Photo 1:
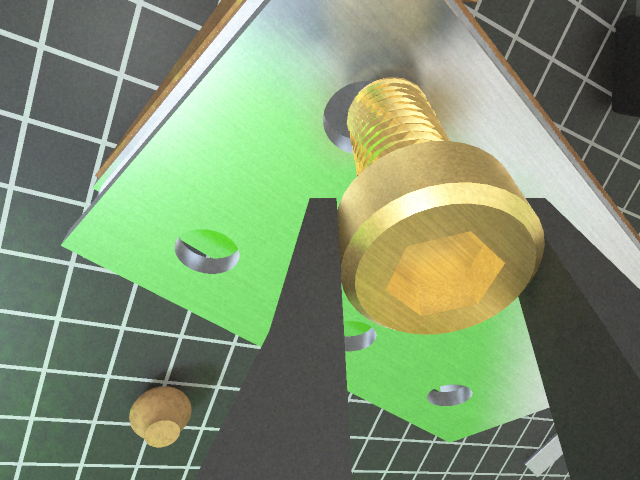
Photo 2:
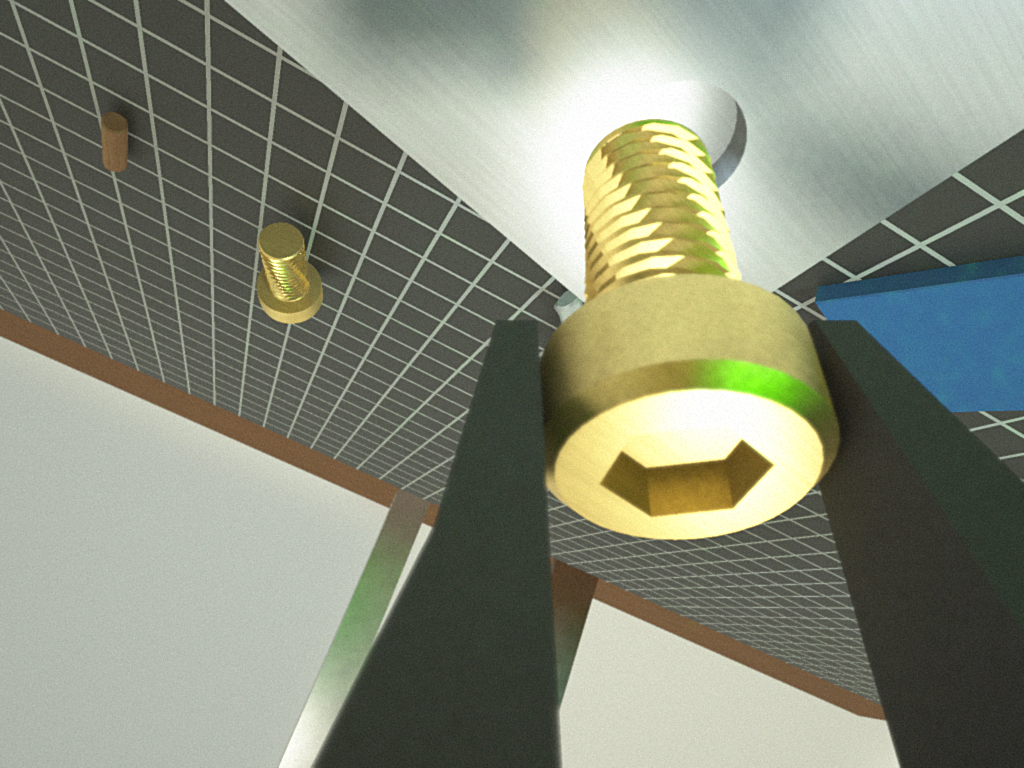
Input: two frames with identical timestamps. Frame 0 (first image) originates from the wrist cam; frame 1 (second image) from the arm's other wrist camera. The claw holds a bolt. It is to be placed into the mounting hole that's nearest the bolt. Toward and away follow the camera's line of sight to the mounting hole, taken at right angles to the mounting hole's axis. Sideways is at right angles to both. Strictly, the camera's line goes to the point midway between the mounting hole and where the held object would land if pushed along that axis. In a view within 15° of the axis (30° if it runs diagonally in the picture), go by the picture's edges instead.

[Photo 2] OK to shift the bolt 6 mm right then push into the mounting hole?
Not yet. Swing the bolt's back end 4° right and 3° closer to the camera, pivoting on its tip. Then make that move, and push it straight in.

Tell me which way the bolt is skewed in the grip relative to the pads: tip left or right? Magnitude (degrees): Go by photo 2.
3° right
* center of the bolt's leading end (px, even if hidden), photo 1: [387, 116]
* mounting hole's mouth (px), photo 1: [363, 119]
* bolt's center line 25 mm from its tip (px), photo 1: [406, 171]
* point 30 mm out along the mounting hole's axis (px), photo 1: [373, 196]
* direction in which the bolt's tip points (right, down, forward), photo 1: [-0.05, -0.64, 0.77]
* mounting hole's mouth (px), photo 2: [679, 147]
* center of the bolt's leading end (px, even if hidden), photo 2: [645, 174]
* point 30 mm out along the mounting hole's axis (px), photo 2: [719, 260]
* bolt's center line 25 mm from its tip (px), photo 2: [659, 282]
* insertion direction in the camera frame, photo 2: [0.00, -0.70, 0.71]
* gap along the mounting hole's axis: 3 mm
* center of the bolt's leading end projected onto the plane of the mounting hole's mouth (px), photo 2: [643, 164]
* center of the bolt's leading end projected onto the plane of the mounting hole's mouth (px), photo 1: [386, 109]
